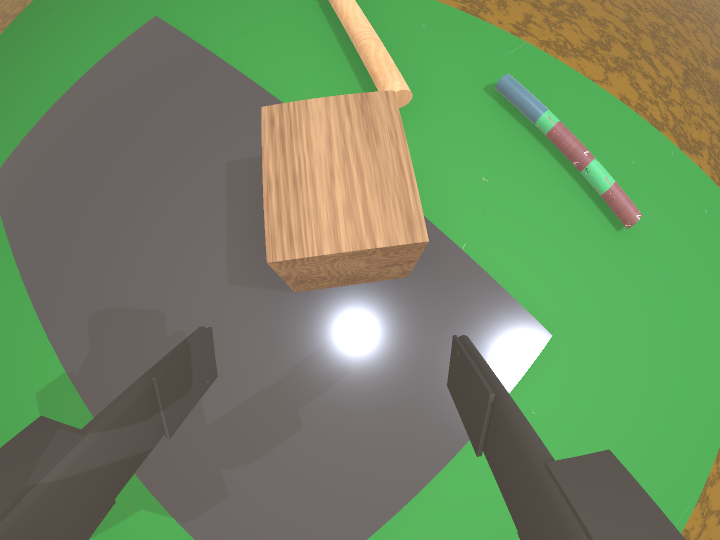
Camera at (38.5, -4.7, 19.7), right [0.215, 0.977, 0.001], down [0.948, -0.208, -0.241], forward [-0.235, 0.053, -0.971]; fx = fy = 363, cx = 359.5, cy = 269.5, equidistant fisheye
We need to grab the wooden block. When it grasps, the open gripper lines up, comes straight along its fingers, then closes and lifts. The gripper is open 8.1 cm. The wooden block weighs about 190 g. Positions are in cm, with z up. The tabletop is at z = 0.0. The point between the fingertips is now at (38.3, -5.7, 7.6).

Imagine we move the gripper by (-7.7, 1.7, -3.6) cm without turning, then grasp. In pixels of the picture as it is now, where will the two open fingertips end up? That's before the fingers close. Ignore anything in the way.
(258, 191) and (423, 193)

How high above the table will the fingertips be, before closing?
4.0 cm

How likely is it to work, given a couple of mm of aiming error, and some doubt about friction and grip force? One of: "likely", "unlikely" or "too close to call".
likely

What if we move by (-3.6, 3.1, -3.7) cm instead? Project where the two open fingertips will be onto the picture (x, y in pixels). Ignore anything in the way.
(297, 263) and (472, 267)

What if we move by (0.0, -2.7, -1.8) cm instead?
(174, 363) and (369, 377)

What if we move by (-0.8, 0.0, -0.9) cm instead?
(220, 332) and (438, 339)
